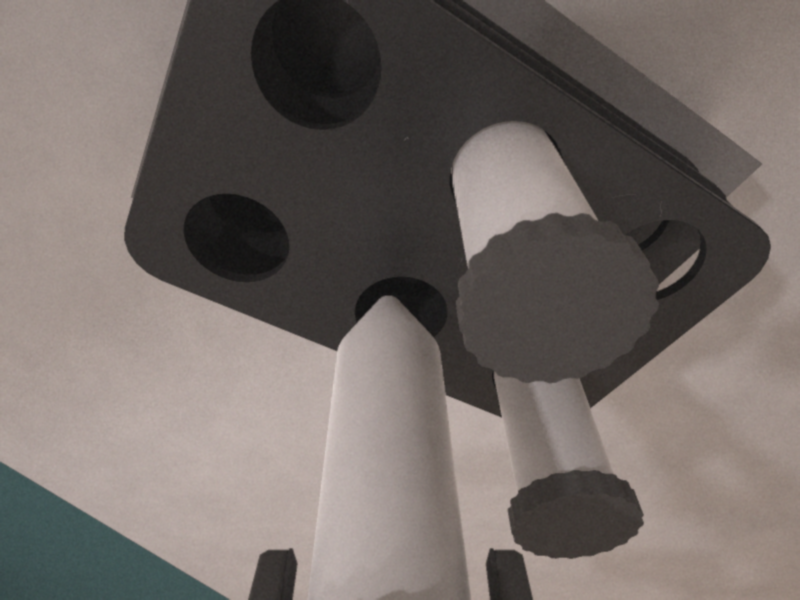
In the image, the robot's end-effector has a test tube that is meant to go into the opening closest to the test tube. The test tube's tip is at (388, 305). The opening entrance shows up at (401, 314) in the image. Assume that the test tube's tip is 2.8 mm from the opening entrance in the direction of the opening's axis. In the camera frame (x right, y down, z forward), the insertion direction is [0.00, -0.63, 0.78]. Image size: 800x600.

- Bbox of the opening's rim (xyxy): [354, 276, 447, 347]
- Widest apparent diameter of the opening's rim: 93 px
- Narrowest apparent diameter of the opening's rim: 71 px
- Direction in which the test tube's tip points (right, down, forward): [-0.02, -0.58, 0.82]
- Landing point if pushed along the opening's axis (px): (388, 299)
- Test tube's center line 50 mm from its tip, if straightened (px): (384, 446)

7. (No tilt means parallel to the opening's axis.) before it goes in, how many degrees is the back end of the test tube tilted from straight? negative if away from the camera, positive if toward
+3°

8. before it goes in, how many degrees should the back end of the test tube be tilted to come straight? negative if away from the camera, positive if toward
-3°

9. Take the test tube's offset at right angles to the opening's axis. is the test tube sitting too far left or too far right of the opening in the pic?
too far left

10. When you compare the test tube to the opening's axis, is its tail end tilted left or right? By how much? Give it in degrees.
Right, 1 degree

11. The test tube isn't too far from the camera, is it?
No, it isn't.

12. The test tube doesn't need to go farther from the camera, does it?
Yes, it does.
